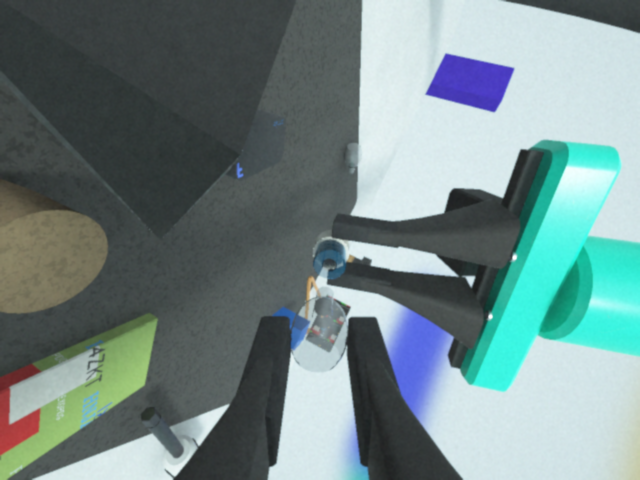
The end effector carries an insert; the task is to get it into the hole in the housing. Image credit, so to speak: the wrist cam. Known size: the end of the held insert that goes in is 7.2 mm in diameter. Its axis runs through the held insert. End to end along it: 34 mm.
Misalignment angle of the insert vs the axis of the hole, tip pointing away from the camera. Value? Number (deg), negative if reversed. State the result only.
0

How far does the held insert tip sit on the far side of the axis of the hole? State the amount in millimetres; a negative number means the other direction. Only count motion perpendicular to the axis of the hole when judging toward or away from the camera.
-1.4

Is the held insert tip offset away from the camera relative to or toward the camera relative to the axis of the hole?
toward

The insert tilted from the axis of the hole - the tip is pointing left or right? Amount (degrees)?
0°

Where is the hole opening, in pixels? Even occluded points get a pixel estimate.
(329, 265)

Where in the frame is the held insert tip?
(325, 293)

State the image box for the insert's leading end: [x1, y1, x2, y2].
[316, 285, 333, 300]

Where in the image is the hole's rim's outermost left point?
(321, 264)

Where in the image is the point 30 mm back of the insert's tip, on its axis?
(317, 345)

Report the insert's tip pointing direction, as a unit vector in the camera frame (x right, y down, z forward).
[0.10, -0.40, 0.91]

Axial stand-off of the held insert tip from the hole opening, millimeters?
27.3 mm

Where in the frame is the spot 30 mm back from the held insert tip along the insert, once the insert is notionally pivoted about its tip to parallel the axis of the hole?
(318, 345)

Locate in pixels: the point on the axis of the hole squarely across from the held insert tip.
(325, 295)

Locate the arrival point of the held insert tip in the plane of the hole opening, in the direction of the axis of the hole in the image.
(329, 262)
